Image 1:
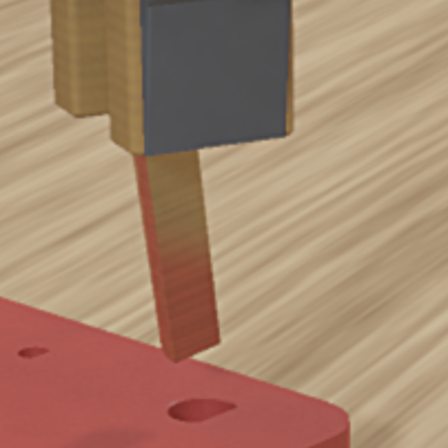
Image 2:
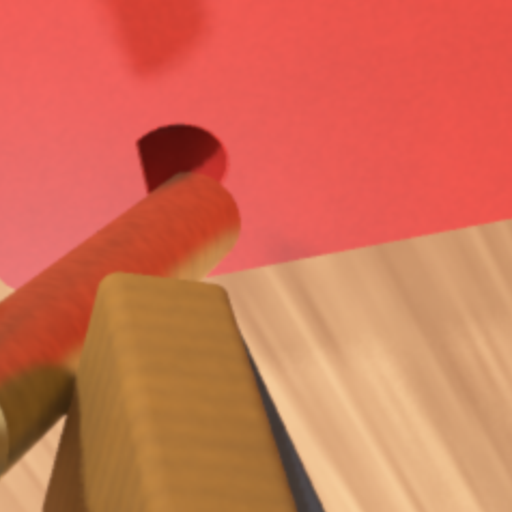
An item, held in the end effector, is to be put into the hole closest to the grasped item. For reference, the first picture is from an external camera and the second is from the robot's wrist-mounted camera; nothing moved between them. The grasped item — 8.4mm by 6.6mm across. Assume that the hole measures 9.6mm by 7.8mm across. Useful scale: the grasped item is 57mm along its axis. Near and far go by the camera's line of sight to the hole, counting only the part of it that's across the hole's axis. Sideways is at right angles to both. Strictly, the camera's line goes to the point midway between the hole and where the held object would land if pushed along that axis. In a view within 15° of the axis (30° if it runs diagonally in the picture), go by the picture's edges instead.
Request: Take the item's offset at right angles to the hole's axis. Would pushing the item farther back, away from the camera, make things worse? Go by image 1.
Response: No

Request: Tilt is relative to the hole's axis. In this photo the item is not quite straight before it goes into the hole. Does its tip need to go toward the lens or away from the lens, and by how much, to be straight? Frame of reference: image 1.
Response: Toward the lens, 34°

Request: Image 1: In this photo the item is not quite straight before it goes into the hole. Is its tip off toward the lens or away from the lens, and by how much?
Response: Away from the lens, 34°

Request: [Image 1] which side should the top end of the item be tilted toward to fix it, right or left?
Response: right

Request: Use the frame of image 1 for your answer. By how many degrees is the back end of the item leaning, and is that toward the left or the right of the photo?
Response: 4°, toward the left.

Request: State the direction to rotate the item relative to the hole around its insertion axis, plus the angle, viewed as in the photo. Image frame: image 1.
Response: counterclockwise, 22°

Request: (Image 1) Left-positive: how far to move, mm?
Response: -1 mm

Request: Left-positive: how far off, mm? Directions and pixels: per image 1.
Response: 1 mm
